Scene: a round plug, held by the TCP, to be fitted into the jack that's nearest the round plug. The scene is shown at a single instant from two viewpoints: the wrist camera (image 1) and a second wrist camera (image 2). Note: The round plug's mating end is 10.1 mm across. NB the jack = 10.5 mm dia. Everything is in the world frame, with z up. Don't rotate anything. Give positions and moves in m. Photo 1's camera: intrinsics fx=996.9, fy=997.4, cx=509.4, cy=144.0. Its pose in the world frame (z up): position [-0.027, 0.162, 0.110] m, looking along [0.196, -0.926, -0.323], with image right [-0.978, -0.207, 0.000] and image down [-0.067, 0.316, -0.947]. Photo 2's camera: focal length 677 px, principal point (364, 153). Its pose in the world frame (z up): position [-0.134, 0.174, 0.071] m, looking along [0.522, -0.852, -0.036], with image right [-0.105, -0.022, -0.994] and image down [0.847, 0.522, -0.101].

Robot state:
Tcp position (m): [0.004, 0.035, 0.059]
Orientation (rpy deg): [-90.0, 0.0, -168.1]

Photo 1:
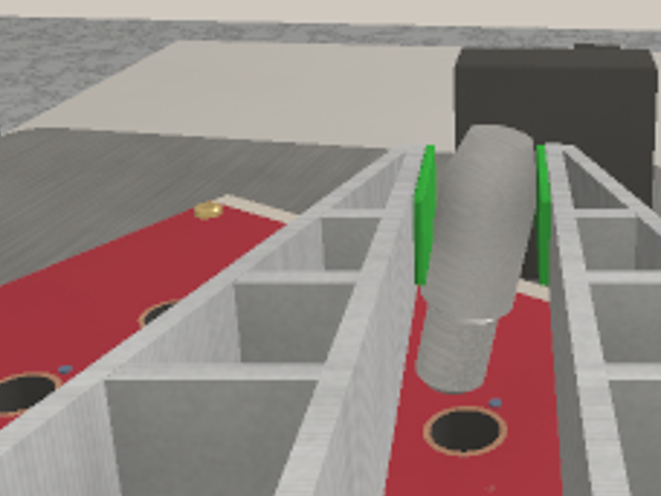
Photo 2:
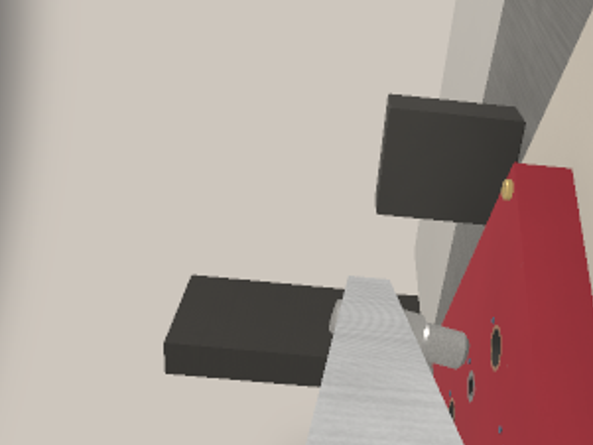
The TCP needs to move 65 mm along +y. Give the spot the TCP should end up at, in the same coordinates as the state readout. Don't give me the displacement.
[0.004, 0.100, 0.059]
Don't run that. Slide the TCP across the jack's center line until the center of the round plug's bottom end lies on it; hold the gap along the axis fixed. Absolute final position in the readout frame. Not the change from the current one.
[0.002, 0.035, 0.059]
